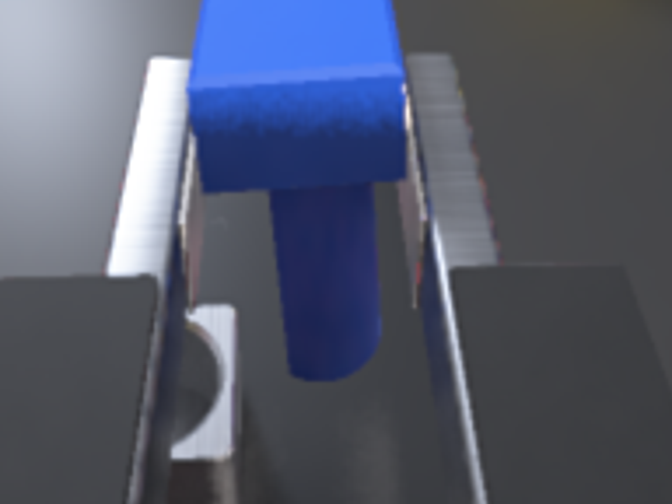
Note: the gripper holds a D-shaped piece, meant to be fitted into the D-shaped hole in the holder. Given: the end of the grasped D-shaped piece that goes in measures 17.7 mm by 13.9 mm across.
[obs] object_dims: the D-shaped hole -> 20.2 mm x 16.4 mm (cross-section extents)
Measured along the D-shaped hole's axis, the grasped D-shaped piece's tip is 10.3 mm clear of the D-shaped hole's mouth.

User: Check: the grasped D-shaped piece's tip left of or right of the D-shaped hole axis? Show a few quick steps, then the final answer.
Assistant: Tip at [322, 328], D-shaped hole at [153, 379]
Gap along the axis ≈ 10.3 mm
Pushed straight in, it lands at [322, 369]
Its miss has a component of 169.3 px right
Scale that way ≈ 6.48 px/mm
Offset = 169.3 / 6.48 = 26.1 mm
So: Right
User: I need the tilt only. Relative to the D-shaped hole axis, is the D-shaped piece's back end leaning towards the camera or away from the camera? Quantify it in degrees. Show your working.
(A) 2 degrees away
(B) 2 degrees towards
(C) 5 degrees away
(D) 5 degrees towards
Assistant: Tip at [322, 328]
50 mm back along its center line: [298, 53]
If it were straight, that would be at [323, 73]
The difference has a component of 23.7 px away from the camera
At about 5.28 px/mm, that's 23.7 / 5.28 = 4.5 mm
Its back end leans asin(4.5 / 50) = 5° that way, so its tip points towards the camera
So: C
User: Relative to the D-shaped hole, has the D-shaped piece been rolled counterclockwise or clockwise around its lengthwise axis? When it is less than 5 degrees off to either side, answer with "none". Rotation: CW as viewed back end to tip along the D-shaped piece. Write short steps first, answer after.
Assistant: Across its tip, its midline runs from [277, 331] to [368, 325]
Matched to the D-shaped hole, that would run from [277, 333] to [368, 324]
So it's rolled about 2° clockwise
So: none
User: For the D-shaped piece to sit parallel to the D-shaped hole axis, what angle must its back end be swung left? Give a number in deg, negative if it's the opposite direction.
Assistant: -3
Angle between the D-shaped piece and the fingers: 95 degrees
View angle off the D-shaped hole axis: 33 degrees
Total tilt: 6 degrees
